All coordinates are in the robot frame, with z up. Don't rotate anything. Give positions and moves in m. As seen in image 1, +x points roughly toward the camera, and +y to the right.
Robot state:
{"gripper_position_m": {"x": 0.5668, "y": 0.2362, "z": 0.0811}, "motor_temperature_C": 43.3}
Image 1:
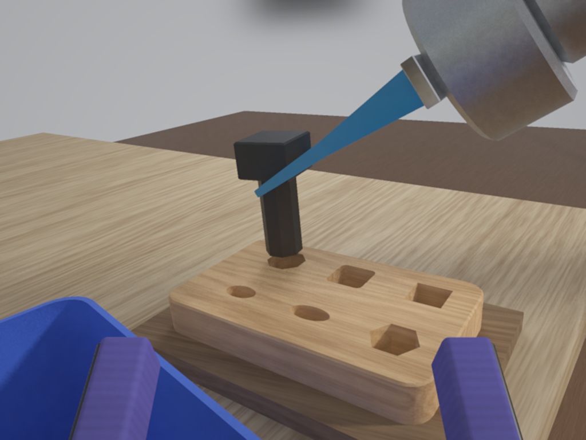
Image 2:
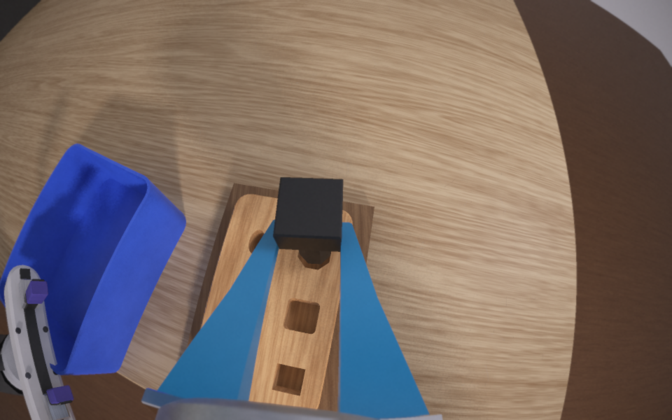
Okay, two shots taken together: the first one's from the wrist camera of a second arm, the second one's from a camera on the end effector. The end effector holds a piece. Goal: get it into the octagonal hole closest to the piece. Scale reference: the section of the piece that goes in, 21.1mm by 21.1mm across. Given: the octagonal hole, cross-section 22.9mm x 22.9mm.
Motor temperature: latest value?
43.3 C
